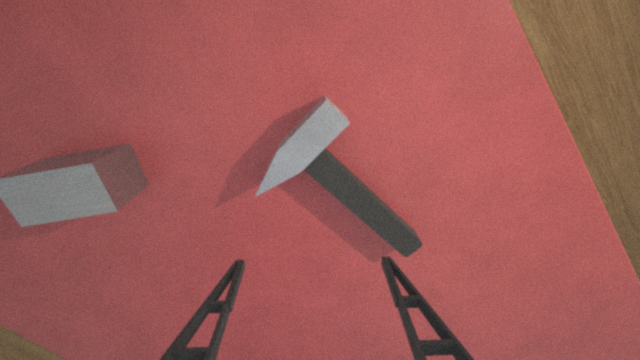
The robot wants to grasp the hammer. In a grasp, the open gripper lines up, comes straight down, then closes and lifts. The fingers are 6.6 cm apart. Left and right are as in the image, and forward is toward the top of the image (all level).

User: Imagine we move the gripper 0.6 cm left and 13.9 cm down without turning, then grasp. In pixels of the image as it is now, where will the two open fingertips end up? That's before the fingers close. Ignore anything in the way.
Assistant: [269, 161] and [341, 160]

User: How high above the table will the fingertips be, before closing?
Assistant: 2.7 cm

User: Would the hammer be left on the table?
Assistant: Yes
